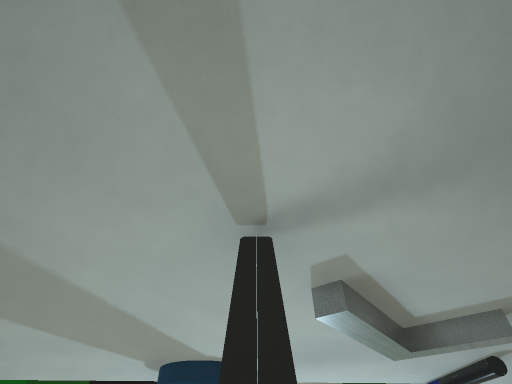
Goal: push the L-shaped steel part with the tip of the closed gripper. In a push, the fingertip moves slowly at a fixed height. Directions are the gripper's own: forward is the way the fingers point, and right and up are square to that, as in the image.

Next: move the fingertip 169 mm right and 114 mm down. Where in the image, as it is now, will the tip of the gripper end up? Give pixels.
[507, 329]

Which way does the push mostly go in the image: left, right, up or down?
right

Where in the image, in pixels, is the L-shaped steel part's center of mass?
[402, 330]

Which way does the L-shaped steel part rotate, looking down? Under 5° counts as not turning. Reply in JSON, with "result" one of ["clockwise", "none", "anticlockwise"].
{"result": "clockwise"}

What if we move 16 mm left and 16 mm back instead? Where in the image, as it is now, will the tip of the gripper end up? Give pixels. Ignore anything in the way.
[210, 280]

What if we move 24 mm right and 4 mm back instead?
[320, 250]

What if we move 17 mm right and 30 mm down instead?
[293, 275]

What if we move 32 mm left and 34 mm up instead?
[149, 182]
